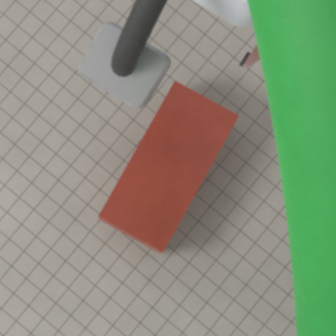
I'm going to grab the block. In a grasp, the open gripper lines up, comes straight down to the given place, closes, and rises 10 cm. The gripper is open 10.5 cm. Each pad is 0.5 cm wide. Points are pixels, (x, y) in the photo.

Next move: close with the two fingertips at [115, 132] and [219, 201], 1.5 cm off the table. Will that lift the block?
Yes
